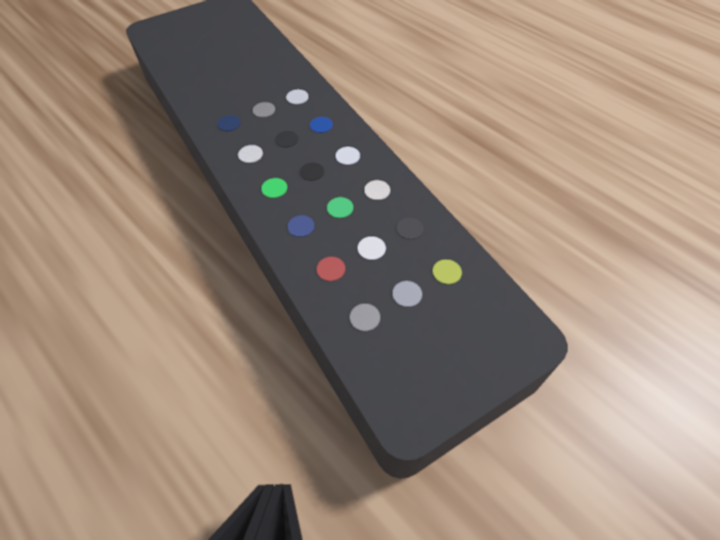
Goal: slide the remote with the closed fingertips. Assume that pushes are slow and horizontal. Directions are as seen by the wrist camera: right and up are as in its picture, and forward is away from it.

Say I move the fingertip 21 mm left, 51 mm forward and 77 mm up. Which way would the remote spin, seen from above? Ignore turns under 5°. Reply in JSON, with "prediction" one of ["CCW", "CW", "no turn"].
{"prediction": "no turn"}
